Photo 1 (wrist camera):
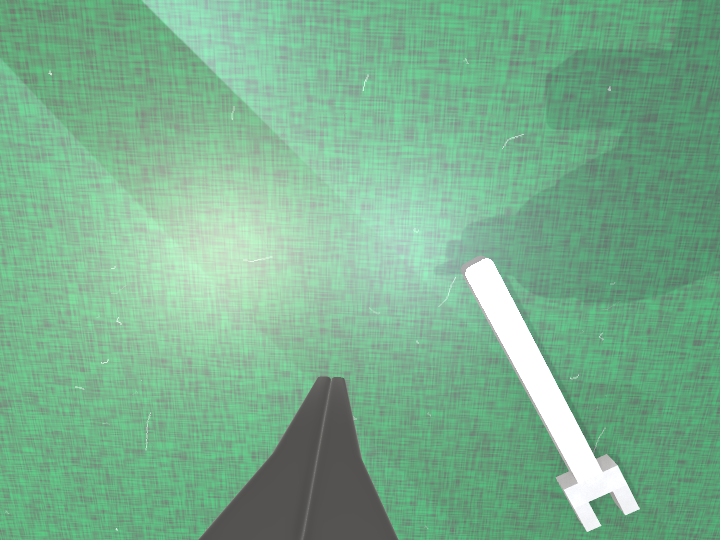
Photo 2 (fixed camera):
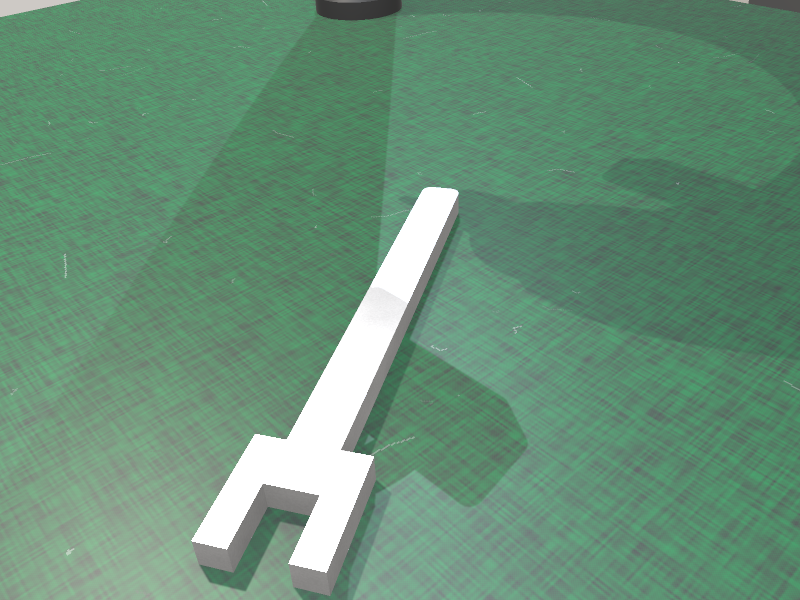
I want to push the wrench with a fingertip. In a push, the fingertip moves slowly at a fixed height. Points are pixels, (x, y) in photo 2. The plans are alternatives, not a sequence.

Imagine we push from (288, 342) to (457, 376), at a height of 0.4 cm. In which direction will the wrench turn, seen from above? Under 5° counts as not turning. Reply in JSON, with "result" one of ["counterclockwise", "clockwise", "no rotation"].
{"result": "counterclockwise"}

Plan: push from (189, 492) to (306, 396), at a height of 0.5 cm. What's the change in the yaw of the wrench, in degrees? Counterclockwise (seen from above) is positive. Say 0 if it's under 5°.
0
